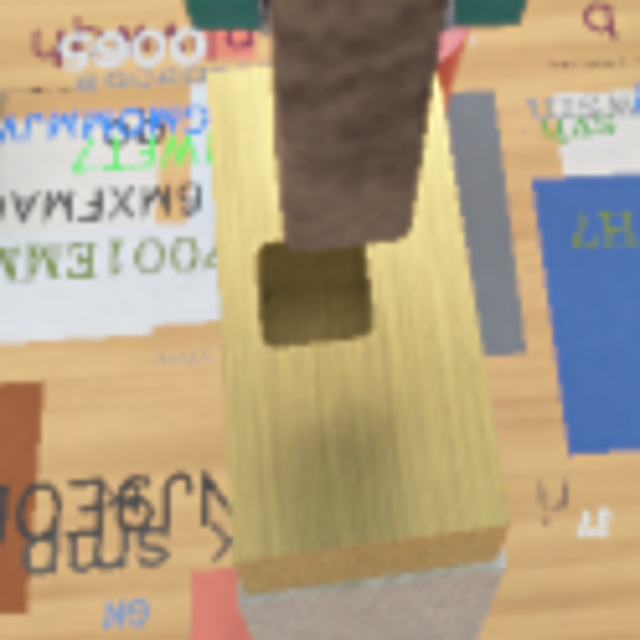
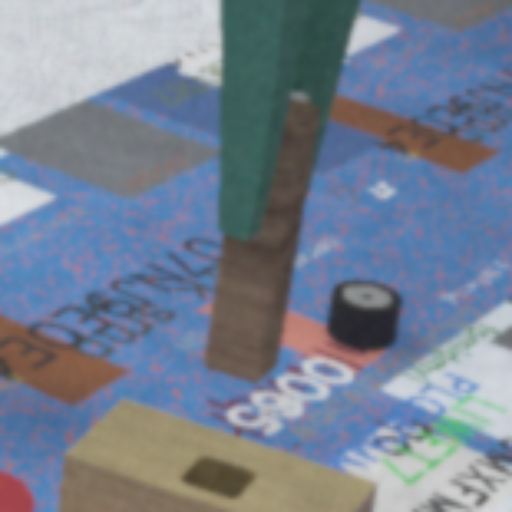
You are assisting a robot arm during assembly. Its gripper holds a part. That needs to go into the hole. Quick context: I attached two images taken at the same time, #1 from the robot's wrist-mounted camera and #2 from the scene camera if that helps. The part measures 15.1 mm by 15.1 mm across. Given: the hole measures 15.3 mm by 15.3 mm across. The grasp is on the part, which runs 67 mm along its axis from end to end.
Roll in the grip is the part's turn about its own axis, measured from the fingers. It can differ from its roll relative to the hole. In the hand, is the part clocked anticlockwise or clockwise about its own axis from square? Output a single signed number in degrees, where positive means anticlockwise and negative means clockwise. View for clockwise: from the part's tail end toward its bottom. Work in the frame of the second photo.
6
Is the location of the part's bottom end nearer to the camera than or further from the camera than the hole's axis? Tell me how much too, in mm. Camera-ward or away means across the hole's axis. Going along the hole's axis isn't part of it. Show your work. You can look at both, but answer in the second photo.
The second photo: bottom at (240, 365), hole at (218, 477)
The first photo: bottom at (342, 189), hole at (314, 289)
Let g be the gap along the axis, d the offset away from the second photo's camera, and s the offset to the right in the second photo
s ≈ 1.3 mm
In the second photo it looks 27.1 mm out along the axis: 0.86 g + 0.51 d = 27.1
In the first photo it looks 4.3 mm across the axis (right is positive): 0.94 d + 0.34 s = 4.3
Solving: g = 29.1 mm, d = 4.1 mm
So: Further, 4.1 mm
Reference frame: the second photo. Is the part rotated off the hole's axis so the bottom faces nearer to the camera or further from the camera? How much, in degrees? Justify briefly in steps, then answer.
If it were straight, the part would be seen about 62° from end-on
It's seen about 64° from end-on
Its tail end leans 64 - 62 = 2° further from the camera, so its bottom points nearer to the camera
So: Nearer, 2°
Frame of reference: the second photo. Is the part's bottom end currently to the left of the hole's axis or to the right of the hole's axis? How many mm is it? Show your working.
Bottom at (240, 365), hole at (218, 477)
Gap along the axis ≈ 29.0 mm
Pushed straight in, it lands at (225, 469)
Its miss has a component of 5.3 px to the right
Scale that way ≈ 4.12 px/mm
Offset = 5.3 / 4.12 = 1.3 mm
So: Right, 1.3 mm
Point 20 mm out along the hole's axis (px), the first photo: (309, 226)
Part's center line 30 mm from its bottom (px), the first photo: (349, 53)
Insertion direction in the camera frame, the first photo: [-0.04, 0.55, 0.84]
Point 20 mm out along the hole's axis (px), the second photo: (229, 405)
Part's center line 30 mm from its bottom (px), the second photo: (258, 251)
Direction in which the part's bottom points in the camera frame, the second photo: [-0.11, 0.92, 0.37]
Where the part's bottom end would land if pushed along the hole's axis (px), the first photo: (346, 284)
